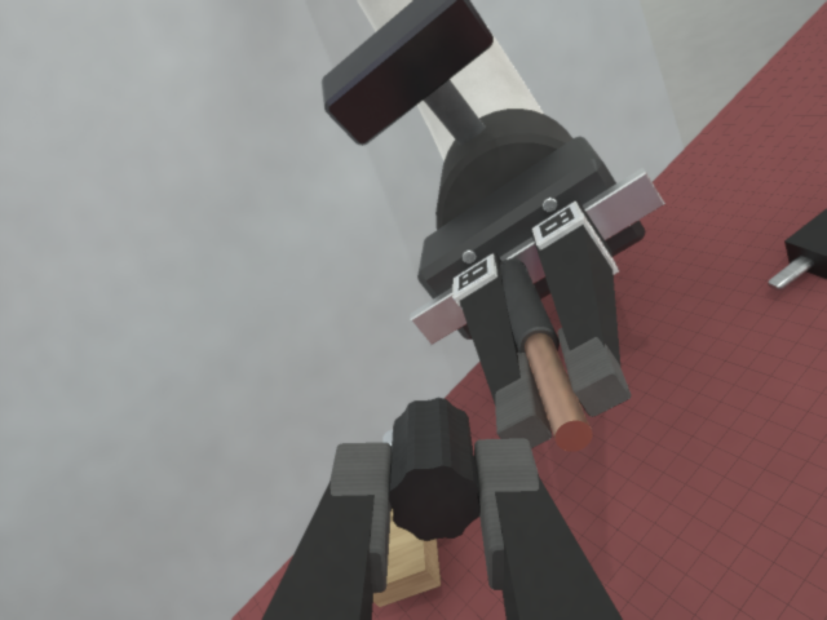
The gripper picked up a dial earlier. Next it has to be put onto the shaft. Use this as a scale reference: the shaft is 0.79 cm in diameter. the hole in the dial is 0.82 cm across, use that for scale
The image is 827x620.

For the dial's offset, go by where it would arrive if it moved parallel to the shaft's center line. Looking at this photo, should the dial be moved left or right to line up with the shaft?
It should be moved right.
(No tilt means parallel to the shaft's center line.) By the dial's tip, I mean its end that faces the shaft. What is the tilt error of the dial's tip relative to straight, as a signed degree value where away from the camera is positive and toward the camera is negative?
+2°
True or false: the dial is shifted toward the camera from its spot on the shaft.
True
